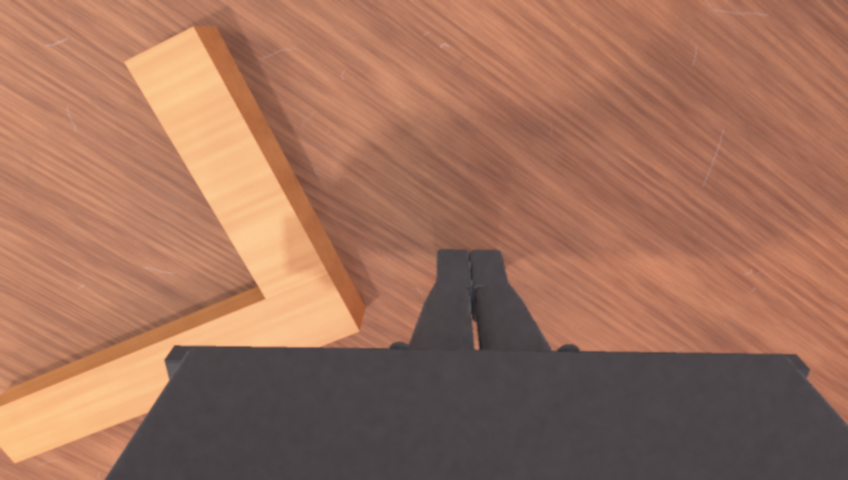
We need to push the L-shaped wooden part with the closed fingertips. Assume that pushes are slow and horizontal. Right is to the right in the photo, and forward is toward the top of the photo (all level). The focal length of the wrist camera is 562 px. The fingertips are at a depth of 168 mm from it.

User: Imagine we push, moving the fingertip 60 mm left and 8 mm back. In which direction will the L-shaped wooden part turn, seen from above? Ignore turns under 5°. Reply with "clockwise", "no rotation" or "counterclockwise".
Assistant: no rotation

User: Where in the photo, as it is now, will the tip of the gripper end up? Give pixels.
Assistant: (272, 289)
